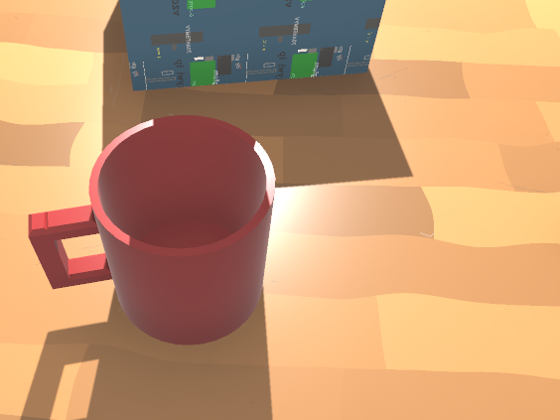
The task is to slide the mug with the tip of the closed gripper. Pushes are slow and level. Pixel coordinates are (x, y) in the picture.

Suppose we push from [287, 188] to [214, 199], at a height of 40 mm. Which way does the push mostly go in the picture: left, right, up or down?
left

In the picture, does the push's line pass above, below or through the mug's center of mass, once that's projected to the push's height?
Above it

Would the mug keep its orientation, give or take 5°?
No
